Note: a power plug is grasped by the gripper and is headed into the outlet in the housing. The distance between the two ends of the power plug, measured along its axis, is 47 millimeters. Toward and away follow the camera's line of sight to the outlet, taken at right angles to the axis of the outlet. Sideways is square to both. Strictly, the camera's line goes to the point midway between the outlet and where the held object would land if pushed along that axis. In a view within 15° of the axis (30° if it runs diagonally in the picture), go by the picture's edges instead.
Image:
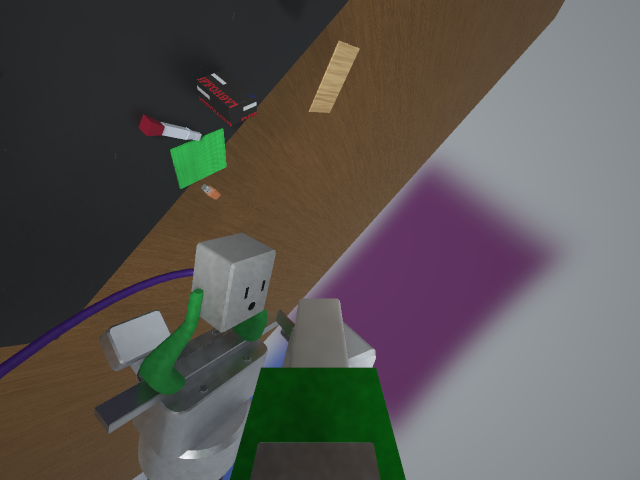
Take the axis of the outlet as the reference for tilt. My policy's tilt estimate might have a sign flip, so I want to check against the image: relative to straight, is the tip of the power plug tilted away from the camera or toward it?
The tip is tilted away from the camera.
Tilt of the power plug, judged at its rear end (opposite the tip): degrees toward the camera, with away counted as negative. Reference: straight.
15°
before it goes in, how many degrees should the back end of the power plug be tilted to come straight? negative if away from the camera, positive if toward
-15°
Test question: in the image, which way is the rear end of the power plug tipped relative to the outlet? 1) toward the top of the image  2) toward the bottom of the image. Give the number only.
2
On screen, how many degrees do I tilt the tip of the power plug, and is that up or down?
11°, down
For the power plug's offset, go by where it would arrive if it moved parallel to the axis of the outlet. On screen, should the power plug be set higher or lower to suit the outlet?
higher
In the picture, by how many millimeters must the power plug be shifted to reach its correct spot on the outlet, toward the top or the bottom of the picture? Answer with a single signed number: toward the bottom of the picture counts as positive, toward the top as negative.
-0.8 mm
